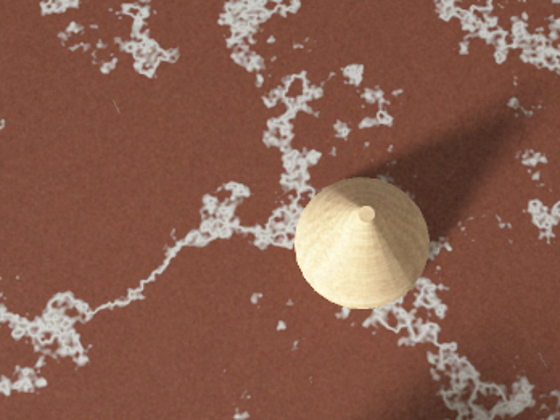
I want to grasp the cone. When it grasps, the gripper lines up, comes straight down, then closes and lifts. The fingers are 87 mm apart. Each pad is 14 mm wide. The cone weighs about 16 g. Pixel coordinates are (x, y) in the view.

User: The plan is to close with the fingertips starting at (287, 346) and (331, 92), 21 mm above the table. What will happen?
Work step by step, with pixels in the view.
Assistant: Way in: clear.
The fingers overlap it by 3 mm from their tips.
They meet a corner or a slope.
That's too steep for friction to hold.
Answer: It slips out as the fingers close.
